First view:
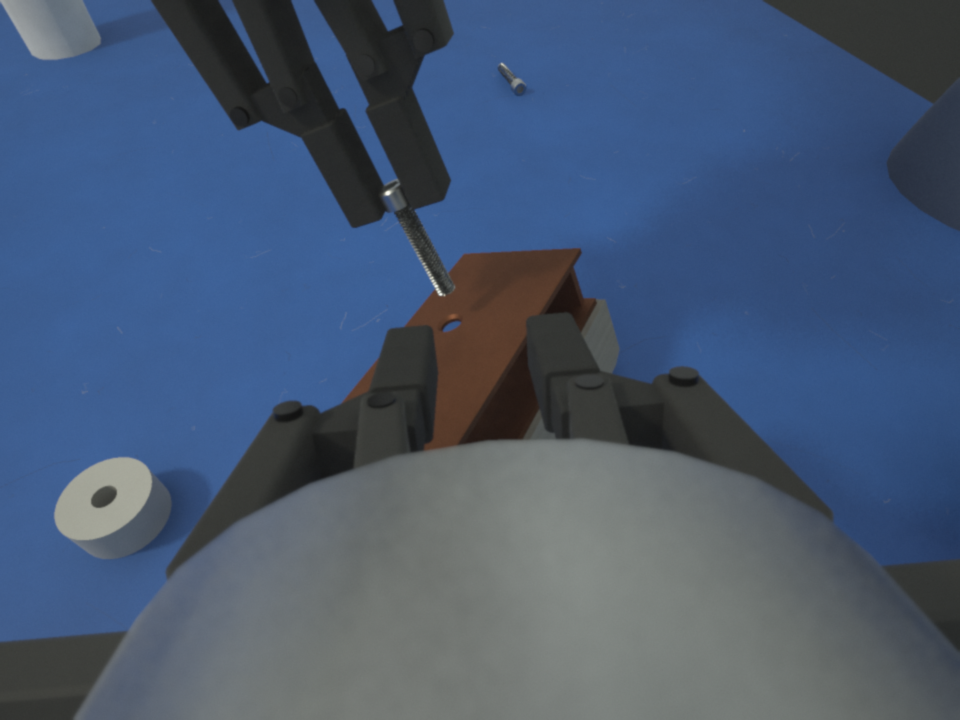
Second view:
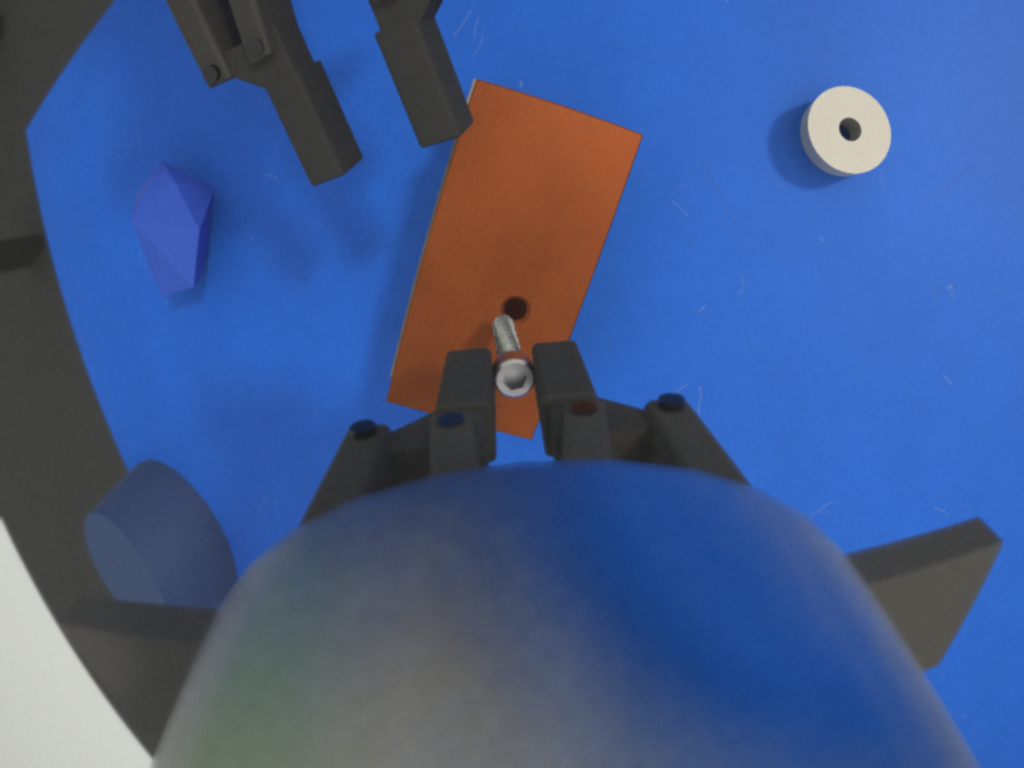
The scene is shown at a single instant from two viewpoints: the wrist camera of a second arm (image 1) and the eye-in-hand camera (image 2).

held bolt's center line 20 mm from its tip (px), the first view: (417, 236)
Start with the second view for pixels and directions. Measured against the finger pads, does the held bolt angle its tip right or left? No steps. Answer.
left
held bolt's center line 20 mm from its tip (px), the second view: (508, 351)
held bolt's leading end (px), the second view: (503, 324)
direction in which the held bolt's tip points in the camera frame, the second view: [-0.08, -0.43, 0.90]
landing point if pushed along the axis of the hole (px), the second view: (502, 312)
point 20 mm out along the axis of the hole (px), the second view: (518, 332)
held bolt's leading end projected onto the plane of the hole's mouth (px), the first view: (461, 319)
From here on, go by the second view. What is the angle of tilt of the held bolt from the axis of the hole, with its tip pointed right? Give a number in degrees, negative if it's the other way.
-3
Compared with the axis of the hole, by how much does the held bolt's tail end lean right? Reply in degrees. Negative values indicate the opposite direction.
3
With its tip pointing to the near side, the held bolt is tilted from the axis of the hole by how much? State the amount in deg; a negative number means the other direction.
1
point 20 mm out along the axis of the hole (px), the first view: (424, 272)
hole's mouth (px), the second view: (515, 310)
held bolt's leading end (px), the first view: (447, 290)
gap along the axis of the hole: 11.8 mm
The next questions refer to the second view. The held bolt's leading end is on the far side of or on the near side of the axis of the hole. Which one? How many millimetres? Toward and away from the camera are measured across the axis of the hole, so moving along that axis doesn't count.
0.1 mm to the far side
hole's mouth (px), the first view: (449, 322)
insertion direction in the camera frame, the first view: [0.35, 0.73, 0.59]
